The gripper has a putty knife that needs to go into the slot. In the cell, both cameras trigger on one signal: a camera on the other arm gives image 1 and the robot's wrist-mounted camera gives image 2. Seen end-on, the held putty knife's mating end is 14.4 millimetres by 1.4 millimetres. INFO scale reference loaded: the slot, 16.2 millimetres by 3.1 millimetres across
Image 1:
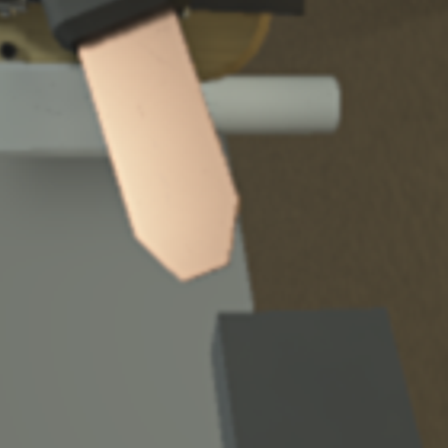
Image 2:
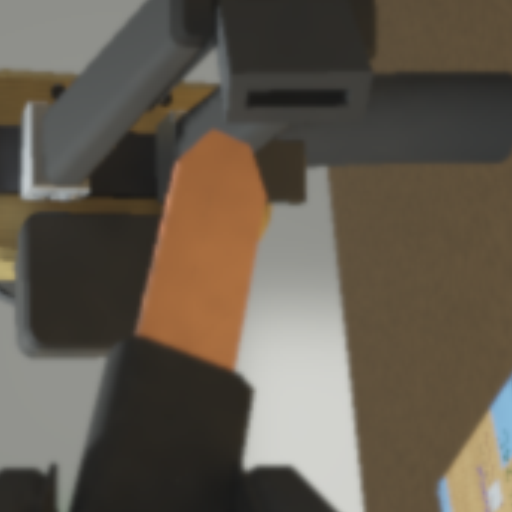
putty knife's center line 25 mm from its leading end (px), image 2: (201, 277)
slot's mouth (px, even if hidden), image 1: (297, 330)
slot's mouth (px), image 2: (298, 98)
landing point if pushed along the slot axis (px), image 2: (225, 106)
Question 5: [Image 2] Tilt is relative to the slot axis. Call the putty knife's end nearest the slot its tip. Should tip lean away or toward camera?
away
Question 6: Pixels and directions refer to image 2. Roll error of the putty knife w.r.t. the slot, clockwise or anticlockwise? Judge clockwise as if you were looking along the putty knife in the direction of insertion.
clockwise
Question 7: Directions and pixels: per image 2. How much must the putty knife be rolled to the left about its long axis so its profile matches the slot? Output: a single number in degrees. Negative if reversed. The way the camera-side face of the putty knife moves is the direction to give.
25
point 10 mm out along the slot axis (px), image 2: (306, 135)
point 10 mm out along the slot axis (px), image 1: (286, 269)
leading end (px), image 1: (205, 273)
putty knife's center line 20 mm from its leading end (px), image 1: (162, 140)
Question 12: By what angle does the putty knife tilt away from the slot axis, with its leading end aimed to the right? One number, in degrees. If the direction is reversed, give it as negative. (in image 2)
16
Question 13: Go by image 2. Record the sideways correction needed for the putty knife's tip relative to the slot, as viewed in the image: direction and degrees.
Left, 16°
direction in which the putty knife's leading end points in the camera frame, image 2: [0.21, -0.87, 0.45]
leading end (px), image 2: (230, 138)
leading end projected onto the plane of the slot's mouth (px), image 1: (212, 327)
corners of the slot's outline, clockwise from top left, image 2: (247, 90), (351, 88), (348, 106), (245, 107)
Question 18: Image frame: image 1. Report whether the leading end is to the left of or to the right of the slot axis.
left
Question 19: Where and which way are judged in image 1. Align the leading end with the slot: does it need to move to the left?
no
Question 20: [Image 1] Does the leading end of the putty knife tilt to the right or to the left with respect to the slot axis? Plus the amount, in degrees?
9 deg right
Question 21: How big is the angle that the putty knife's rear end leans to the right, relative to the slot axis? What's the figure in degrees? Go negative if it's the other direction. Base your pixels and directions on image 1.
-9
